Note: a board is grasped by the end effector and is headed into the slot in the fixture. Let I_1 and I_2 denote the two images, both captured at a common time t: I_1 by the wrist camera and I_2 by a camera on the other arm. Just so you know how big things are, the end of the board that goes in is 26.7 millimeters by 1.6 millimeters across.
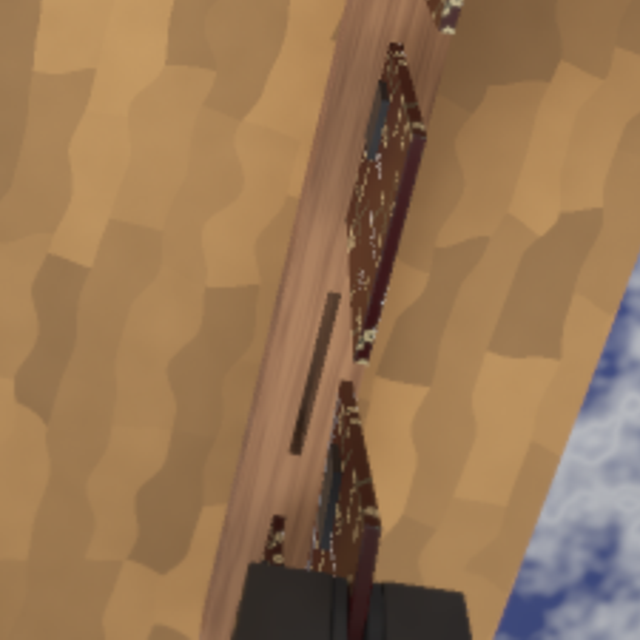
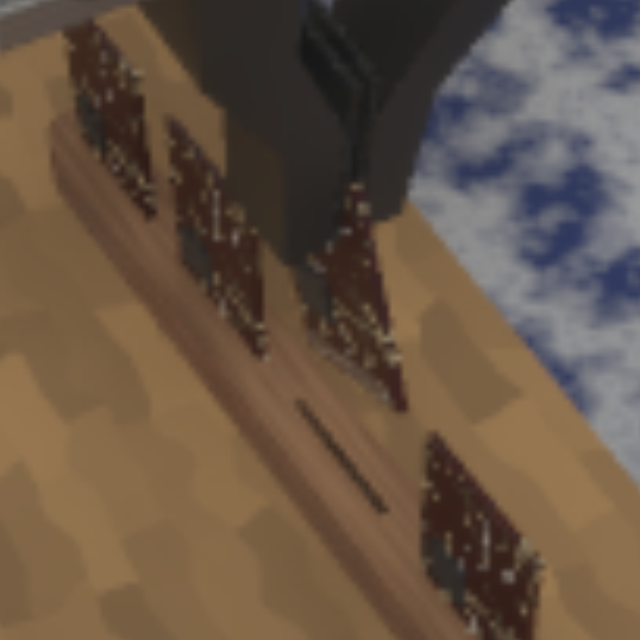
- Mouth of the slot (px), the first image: [314, 375]
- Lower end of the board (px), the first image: [326, 489]
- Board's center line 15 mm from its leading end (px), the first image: [332, 553]
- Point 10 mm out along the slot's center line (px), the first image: [313, 423]
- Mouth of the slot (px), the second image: [339, 455]
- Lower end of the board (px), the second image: [357, 377]
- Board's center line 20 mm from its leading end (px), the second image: [331, 263]
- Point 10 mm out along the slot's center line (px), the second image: [339, 414]
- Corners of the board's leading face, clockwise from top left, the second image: [308, 345], [317, 341], [409, 412], [400, 416]
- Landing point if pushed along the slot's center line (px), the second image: [357, 457]
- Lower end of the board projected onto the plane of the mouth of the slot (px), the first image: [326, 389]

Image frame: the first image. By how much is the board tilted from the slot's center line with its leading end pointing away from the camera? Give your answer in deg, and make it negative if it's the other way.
18

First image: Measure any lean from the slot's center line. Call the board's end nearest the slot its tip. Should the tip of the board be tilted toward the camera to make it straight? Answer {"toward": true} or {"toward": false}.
{"toward": true}

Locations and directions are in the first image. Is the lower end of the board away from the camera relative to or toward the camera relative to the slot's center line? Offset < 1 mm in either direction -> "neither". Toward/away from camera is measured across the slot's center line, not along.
Away

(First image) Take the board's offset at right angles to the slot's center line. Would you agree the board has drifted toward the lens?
No
